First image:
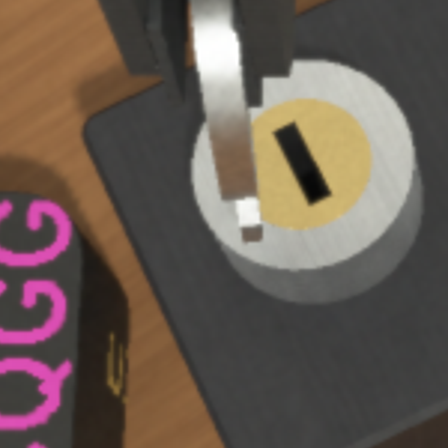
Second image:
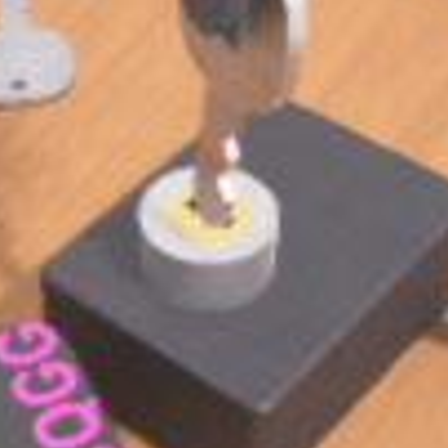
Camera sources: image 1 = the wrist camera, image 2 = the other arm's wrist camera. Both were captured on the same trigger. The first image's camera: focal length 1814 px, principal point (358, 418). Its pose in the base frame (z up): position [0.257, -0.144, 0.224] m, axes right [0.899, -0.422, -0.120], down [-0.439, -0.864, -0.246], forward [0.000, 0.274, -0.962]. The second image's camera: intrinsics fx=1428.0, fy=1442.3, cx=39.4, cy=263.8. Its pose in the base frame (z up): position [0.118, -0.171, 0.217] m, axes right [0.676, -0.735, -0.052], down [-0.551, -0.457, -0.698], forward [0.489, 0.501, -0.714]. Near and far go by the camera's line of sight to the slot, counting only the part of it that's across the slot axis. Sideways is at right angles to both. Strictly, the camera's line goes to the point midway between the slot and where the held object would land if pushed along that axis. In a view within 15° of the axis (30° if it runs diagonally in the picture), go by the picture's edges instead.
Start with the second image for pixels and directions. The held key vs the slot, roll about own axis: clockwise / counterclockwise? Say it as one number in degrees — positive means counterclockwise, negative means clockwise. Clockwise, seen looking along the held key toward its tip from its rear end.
-18

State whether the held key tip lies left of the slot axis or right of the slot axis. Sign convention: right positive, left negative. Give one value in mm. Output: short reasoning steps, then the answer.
Tip at (210, 222), slot at (208, 213)
Gap along the axis ≈ 6.8 mm
Pushed straight in, it lands at (209, 252)
Its miss has a component of 2.2 px right
Scale that way ≈ 5.9 px/mm
Offset = 2.2 / 5.9 = 0.4 mm
So: 0.4

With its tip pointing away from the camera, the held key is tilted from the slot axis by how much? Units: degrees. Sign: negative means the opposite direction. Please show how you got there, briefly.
If it were straight, the held key would be seen about 46° from end-on
It's seen about 52° from end-on
Its rear end leans 52 - 46 = 6° farther from the camera, so its tip points closer to the camera
So: -6

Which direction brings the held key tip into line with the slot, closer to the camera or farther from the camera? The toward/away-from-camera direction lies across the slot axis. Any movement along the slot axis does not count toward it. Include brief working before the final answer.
The second image: tip at (210, 222), slot at (208, 213)
The first image: tip at (251, 216), slot at (302, 163)
Let g be the gap along the axis, d the offset away from the second image's camera, and s the offset to the right in the second image
s ≈ 0.4 mm
In the second image it looks -1.5 mm out along the axis: 0.72 g + 0.69 d = -1.5
In the first image it looks -6.8 mm across the axis (right is positive): 0.76 d + 0.65 s = -6.8
Solving: g = 6.8 mm, d = -9.3 mm
So: Farther
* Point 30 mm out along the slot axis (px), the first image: (252, 37)
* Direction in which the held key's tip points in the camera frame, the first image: [0.01, 0.30, 0.95]
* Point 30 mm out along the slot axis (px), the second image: (214, 74)
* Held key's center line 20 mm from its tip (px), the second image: (224, 121)
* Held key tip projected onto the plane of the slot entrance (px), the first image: (262, 239)
